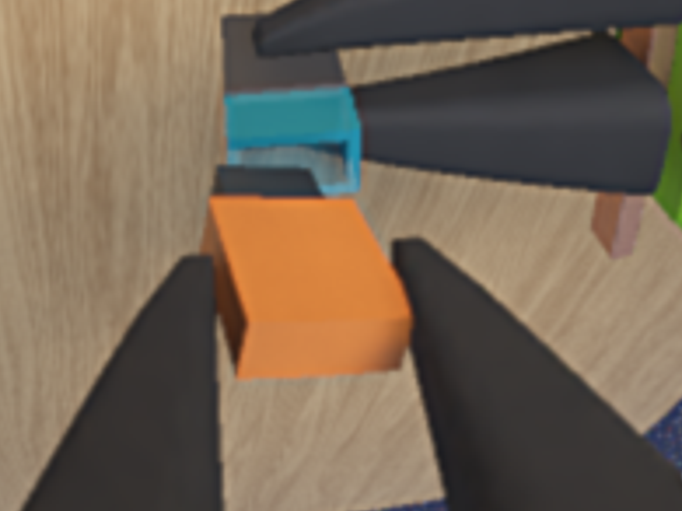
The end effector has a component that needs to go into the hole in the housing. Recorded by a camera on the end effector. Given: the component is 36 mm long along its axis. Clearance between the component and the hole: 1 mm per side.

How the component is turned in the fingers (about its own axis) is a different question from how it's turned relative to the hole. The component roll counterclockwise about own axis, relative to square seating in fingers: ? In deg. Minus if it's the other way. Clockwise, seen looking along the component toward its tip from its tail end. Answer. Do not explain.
-12
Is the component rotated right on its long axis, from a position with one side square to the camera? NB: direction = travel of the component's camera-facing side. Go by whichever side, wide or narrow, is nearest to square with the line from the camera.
yes
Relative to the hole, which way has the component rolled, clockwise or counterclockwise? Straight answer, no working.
clockwise
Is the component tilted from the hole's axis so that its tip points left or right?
left
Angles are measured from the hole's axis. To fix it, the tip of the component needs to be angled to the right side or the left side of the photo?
It needs to be angled to the right side.
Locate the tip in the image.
x=259, y=182
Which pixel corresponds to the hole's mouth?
x=294, y=166
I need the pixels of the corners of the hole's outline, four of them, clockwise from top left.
x=239, y=148, x=348, y=140, x=348, y=183, x=241, y=191
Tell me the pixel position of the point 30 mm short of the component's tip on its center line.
x=314, y=315
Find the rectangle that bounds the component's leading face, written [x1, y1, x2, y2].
[211, 164, 306, 199]
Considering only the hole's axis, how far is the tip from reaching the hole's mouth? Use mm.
3 mm
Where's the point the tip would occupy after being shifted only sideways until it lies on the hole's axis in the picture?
x=296, y=178
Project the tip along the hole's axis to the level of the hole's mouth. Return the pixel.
x=257, y=170
